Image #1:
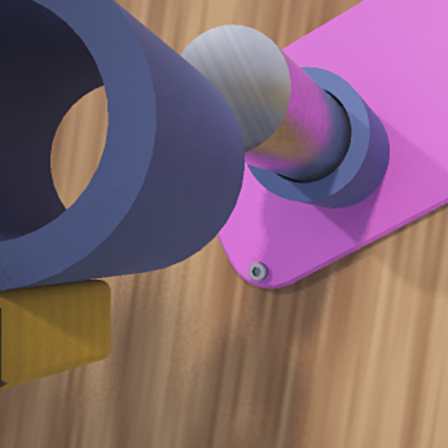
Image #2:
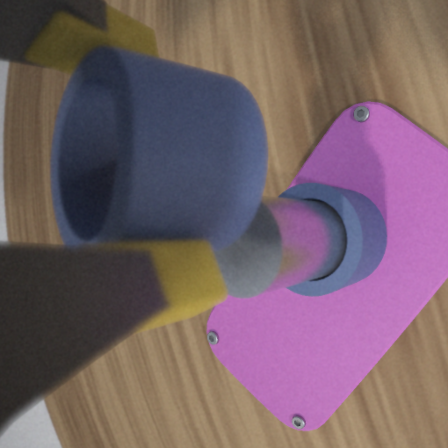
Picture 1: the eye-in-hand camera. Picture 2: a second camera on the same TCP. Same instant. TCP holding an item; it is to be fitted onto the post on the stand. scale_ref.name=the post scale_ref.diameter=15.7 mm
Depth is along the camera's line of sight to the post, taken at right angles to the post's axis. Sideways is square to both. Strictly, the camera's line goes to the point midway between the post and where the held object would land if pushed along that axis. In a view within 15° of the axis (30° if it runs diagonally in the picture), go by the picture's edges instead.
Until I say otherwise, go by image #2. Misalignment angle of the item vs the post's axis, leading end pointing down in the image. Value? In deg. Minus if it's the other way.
-5
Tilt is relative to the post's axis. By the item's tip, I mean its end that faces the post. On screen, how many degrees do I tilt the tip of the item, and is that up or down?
5°, down
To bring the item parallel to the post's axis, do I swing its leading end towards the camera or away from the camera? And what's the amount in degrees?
Away, 9°
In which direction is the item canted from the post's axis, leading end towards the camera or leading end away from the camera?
Towards
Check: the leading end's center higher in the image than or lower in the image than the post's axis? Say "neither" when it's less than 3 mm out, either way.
Higher
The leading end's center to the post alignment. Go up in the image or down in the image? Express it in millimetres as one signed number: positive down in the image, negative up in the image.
11.4
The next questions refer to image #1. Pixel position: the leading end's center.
[133, 161]
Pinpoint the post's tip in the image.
[228, 89]
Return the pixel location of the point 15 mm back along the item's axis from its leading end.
[13, 126]
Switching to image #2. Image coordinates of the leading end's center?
[205, 162]
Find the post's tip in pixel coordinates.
[238, 246]
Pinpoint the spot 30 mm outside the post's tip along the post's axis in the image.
[62, 262]
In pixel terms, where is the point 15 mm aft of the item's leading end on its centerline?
[105, 159]
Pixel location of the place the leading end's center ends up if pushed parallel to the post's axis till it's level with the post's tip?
[243, 169]
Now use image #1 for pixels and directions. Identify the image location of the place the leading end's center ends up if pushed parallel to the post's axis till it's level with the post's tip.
[186, 173]
